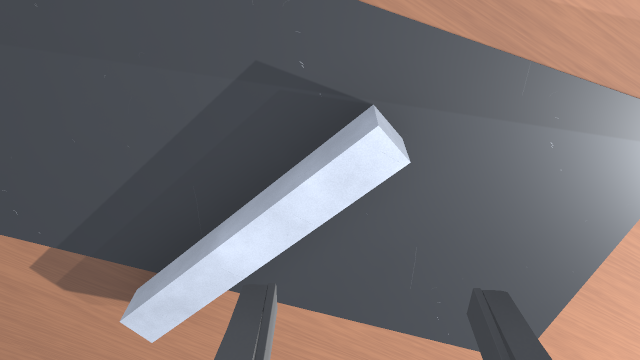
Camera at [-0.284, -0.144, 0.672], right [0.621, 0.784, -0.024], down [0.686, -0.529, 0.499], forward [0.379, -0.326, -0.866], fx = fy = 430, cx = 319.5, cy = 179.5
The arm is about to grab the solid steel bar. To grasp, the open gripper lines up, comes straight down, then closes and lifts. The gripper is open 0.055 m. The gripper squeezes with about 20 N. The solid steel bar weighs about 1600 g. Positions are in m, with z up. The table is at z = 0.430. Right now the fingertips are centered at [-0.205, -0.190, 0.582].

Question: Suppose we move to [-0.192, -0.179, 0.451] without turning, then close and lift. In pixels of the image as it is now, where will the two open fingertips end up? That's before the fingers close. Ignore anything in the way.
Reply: [333, 126] and [433, 128]

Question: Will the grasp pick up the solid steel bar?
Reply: No.

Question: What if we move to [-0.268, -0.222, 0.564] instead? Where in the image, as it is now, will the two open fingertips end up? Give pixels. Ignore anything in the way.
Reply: [58, 171] and [246, 175]

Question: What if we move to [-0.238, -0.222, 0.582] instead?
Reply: [116, 275] and [311, 280]

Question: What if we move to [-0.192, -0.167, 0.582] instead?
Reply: [367, 285] and [564, 290]

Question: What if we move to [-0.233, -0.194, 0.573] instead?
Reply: [206, 220] and [402, 225]

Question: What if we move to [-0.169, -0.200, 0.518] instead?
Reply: [327, 248] and [448, 250]
